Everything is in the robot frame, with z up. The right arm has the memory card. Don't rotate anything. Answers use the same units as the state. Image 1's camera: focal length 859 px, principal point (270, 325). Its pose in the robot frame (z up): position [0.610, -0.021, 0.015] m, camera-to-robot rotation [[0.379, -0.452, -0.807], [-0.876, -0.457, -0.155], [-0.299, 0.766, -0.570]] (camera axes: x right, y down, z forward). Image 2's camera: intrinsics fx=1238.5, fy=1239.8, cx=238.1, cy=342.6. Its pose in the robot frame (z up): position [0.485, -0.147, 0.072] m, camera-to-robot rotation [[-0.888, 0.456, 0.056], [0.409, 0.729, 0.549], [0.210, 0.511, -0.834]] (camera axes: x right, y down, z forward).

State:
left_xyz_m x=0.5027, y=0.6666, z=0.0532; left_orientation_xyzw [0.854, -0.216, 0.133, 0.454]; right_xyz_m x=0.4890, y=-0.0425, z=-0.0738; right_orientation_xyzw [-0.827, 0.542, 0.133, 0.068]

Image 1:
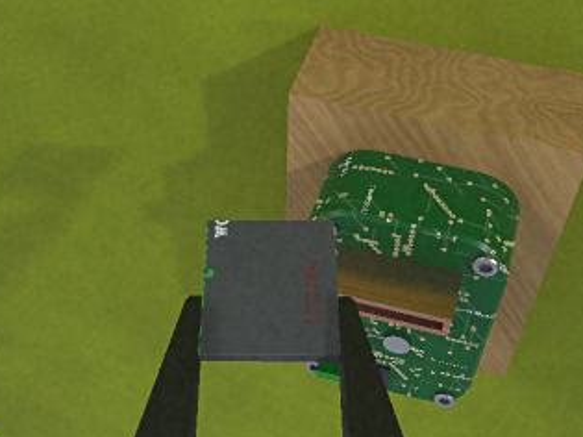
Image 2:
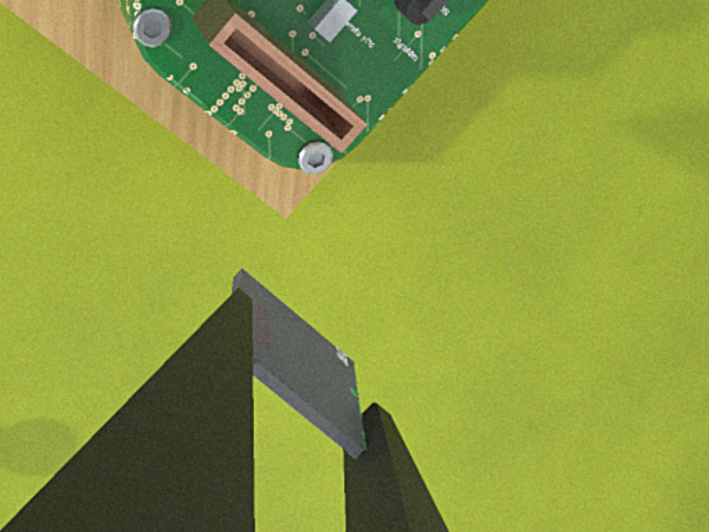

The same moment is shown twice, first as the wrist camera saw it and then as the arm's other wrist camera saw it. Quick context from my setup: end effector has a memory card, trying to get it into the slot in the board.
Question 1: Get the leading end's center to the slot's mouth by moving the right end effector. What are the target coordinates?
x=0.4735, y=-0.0754, z=-0.0806
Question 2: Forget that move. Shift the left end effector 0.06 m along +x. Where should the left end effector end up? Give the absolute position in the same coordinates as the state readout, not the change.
x=0.5627, y=0.6666, z=0.0532
